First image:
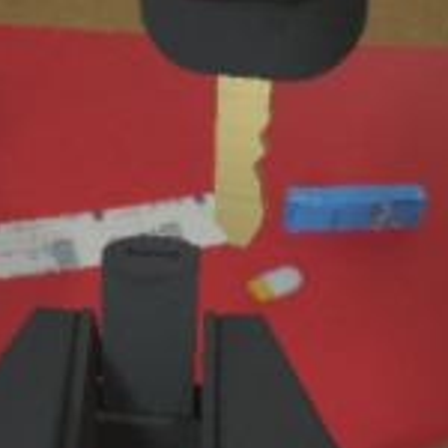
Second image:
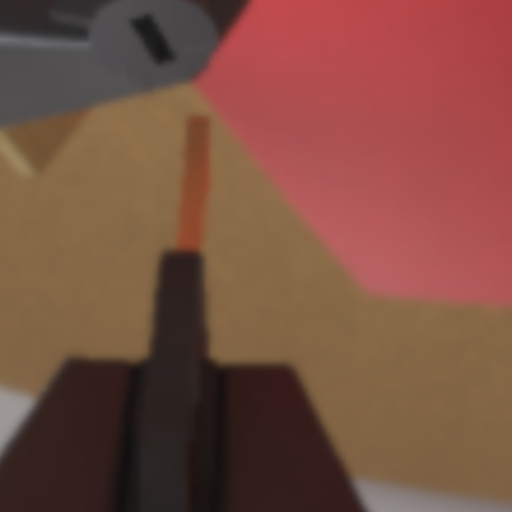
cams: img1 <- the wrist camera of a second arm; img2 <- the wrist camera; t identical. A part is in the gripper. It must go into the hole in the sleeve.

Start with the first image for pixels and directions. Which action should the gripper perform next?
Tilt the part's back end 3° farther from the camera, pivoting on its tip. Roll it 20° counterclockwise, as seen from its back end. Shift the part 10.9 mm left. Then push it straight in.
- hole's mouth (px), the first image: (151, 253)
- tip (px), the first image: (241, 241)
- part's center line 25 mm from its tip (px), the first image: (249, 42)
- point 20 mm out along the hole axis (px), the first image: (154, 96)
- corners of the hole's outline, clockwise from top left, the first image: (126, 248), (179, 251), (178, 258), (123, 255)
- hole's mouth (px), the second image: (153, 39)
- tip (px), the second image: (200, 121)
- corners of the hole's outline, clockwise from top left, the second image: (128, 19), (150, 13), (178, 59), (156, 65)
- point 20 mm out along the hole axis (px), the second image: (146, 202)
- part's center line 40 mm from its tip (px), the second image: (175, 489)
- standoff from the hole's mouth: 1.8 mm
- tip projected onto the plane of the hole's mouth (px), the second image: (200, 108)
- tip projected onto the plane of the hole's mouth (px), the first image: (240, 255)

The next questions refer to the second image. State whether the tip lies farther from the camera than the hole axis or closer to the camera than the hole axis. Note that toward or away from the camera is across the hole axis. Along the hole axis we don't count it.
farther

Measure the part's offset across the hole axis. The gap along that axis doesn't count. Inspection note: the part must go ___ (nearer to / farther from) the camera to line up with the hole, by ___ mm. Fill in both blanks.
Nearer to, 9.8 mm

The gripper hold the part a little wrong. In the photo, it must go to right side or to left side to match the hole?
Left side
